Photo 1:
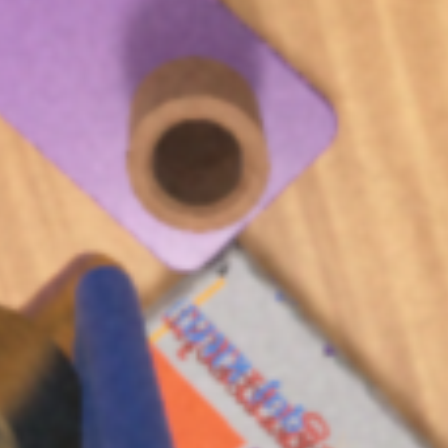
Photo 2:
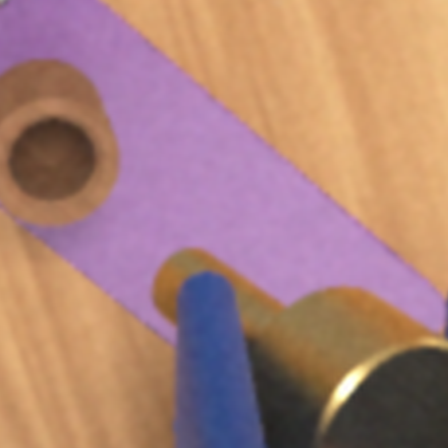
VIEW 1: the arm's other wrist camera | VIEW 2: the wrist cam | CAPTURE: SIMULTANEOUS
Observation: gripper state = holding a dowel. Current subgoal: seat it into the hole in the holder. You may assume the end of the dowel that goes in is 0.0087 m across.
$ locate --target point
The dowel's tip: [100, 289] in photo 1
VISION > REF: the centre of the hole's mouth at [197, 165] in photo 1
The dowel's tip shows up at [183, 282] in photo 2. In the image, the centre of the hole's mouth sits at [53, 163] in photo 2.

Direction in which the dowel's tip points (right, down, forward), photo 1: [0.46, -0.20, 0.87]
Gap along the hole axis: 37 mm
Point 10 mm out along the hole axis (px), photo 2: [60, 192]
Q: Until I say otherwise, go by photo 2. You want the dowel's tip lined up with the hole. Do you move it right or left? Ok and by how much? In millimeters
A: Left, 10 mm
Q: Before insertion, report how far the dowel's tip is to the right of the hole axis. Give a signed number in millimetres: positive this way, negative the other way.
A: 10
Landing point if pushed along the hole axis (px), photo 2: [135, 159]
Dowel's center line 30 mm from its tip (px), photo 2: [346, 404]
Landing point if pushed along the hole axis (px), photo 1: [110, 163]
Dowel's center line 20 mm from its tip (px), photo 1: [17, 375]
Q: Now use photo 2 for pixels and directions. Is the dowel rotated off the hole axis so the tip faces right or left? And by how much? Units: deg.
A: Left, 20°
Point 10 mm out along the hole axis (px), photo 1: [200, 195]
